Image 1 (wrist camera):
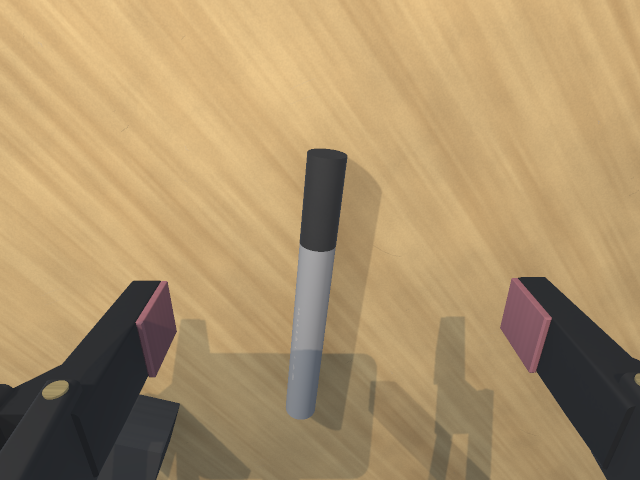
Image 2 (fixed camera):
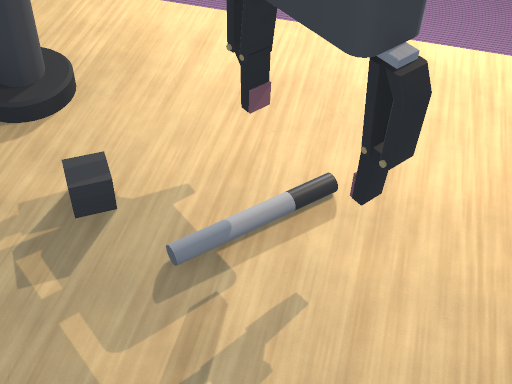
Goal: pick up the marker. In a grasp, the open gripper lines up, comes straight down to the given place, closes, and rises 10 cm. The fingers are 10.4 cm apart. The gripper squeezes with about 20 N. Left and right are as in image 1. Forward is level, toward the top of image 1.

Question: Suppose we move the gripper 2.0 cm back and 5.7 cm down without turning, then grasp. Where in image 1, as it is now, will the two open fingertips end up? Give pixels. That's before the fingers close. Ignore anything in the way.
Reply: [216, 270] and [443, 268]

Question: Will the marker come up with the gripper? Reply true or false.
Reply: true

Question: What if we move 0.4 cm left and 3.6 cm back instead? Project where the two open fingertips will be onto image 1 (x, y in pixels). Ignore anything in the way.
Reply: [176, 392] and [472, 388]

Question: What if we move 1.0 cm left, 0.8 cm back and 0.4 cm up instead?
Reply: [140, 337] and [474, 333]

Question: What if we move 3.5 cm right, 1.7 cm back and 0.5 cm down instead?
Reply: [289, 336] and [590, 333]

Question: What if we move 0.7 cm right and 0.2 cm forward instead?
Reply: [195, 300] and [529, 297]

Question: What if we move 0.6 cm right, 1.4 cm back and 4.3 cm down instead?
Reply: [223, 274] and [470, 272]

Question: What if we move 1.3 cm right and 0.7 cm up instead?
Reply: [208, 320] and [557, 316]

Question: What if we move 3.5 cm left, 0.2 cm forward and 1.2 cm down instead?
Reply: [76, 280] and [387, 277]

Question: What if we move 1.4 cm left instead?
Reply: [129, 307] and [462, 303]
